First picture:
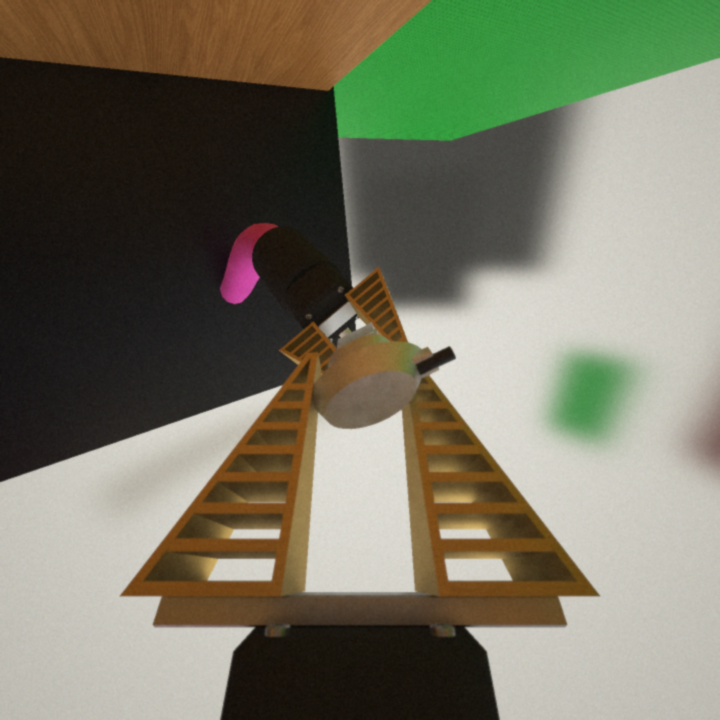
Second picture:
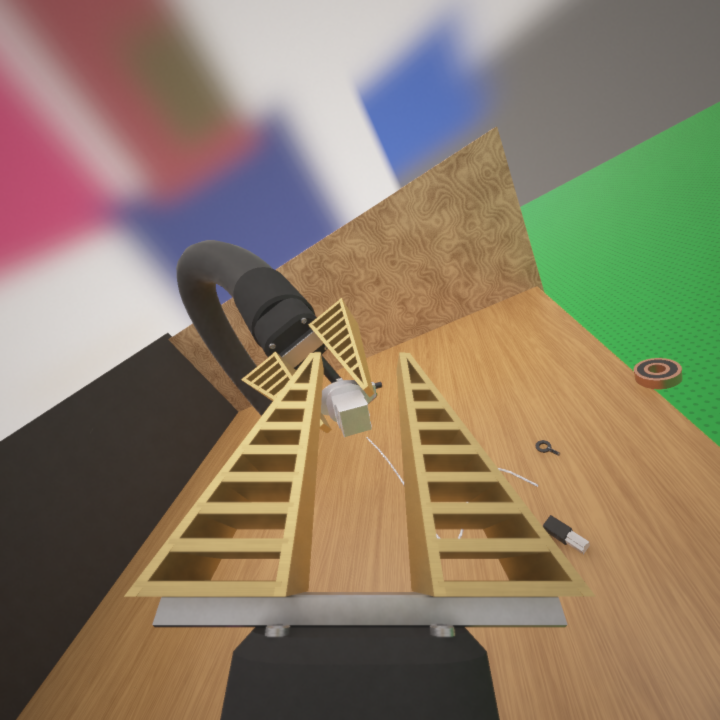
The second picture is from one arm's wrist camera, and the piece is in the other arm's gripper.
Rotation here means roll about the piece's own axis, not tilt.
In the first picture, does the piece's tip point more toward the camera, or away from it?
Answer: away

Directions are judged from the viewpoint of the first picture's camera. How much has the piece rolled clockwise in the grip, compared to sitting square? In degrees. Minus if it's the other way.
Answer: -27

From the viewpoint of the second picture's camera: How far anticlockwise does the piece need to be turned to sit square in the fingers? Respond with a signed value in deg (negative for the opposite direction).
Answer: +27

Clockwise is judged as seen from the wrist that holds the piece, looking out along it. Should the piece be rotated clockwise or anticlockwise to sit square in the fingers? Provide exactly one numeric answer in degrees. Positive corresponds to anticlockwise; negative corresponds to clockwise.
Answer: -27

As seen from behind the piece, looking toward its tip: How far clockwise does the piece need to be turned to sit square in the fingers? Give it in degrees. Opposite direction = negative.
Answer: +27
